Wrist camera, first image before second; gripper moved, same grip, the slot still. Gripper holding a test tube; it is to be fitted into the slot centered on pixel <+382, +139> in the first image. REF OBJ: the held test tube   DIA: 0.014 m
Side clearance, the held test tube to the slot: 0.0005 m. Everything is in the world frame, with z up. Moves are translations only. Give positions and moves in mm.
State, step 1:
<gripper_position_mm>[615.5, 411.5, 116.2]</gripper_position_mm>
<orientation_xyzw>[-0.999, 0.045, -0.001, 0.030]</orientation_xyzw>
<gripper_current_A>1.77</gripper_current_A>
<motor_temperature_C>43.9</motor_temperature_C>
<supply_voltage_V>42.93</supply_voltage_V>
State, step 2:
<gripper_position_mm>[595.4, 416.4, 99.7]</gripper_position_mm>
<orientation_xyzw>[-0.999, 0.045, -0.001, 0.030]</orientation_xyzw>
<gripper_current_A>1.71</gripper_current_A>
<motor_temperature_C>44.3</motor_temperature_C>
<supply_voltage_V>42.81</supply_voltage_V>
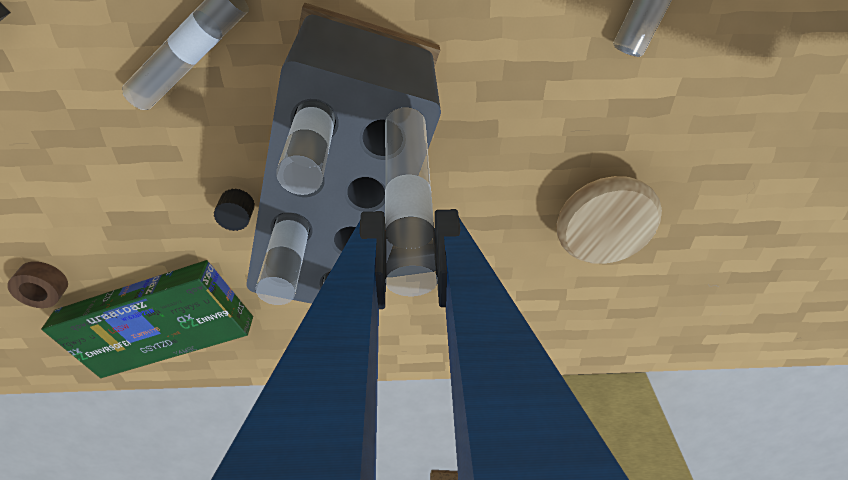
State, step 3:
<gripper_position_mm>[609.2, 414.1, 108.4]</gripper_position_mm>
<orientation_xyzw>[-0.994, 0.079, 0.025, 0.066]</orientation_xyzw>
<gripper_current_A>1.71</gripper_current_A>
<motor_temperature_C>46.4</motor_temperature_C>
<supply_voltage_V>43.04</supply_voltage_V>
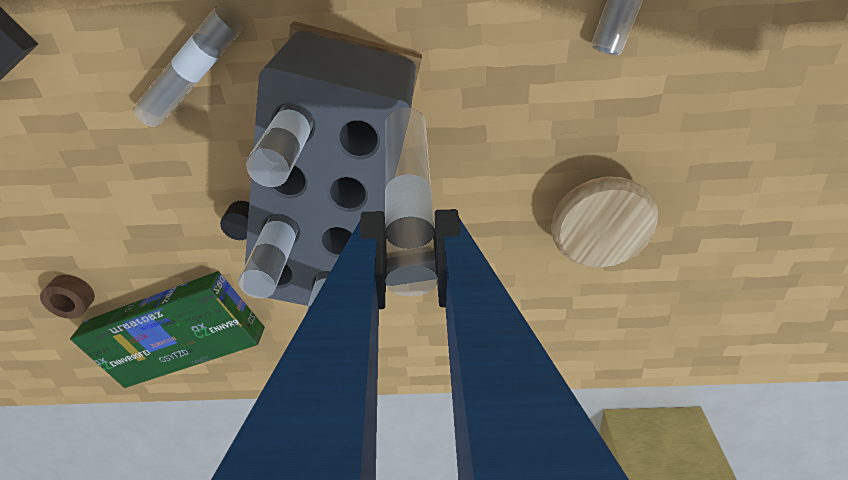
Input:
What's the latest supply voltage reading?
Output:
43.04 V
